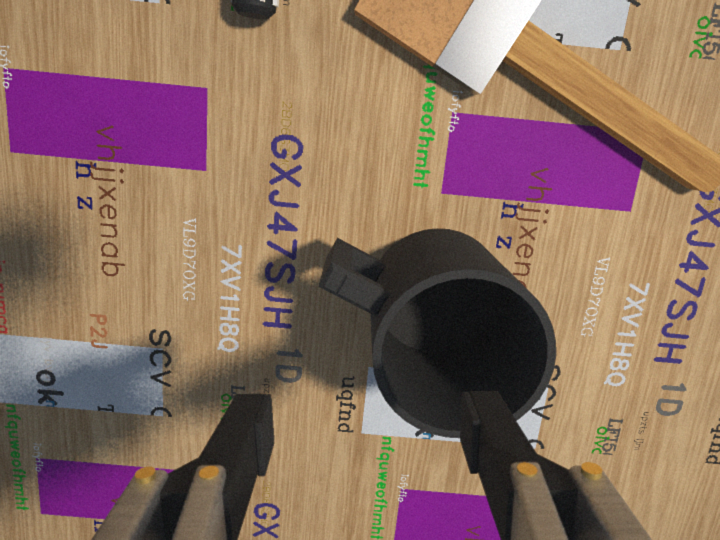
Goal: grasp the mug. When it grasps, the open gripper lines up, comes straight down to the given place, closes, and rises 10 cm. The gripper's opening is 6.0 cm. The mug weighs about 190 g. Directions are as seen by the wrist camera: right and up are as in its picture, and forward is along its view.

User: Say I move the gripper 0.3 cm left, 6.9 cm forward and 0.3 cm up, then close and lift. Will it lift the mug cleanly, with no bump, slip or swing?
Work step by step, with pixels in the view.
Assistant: Open fingertips: (291, 368) and (423, 366)
Their height above the table: 6.1 cm
Way in: clear.
The fingers overlap it by 2.2 cm from their tips.
Width at the pads: 0.4 cm
Once gripped, the pads press on it about 10° from head-on.
Weight: about 190 g
Center of mass: (435, 310), 3.2 cm horizontally from the middle of where it's gripped
The pads can hold that.
Answer: Yes.
